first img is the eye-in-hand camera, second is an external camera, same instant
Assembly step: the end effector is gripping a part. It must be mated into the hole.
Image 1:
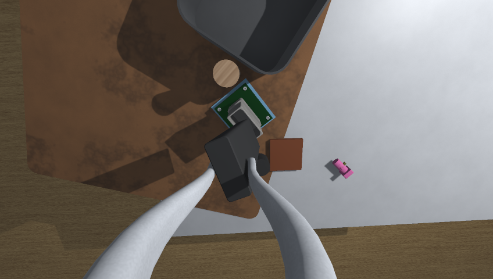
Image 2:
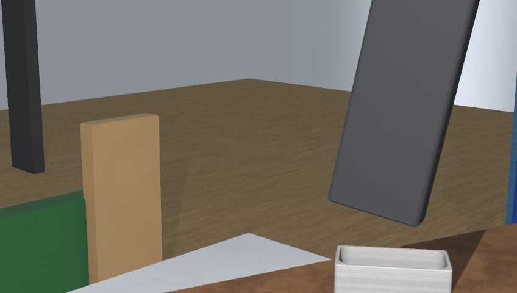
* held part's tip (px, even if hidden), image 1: [248, 135]
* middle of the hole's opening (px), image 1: [245, 125]
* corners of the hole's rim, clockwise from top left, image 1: [228, 118], [240, 107], [261, 133], [249, 143]
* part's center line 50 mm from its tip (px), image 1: [243, 143]
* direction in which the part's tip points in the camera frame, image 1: [0.10, -0.17, 0.98]
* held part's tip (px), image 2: [375, 210]
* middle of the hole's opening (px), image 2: [392, 257]
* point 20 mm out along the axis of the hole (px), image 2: [394, 206]
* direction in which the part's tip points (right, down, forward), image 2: [-0.19, 0.96, 0.23]
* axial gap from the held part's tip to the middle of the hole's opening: 17.9 mm
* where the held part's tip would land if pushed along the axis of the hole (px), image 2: [373, 255]
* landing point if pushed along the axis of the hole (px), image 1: [248, 130]

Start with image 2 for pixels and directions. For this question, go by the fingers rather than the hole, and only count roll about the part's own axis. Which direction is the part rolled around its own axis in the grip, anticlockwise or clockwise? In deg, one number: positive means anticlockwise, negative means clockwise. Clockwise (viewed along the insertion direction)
+22

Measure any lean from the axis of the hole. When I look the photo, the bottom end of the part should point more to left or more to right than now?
right

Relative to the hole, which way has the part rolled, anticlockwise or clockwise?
clockwise

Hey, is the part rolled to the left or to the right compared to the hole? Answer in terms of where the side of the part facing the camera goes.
left

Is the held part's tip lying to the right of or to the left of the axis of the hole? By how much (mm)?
left, 7.0 mm

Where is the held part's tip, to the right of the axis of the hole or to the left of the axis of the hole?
left

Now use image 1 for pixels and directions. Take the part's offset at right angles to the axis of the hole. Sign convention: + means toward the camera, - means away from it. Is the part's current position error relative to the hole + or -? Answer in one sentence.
The error is -.

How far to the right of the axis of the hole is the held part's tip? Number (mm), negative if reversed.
+2.8

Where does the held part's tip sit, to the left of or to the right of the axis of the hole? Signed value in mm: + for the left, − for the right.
-2.8
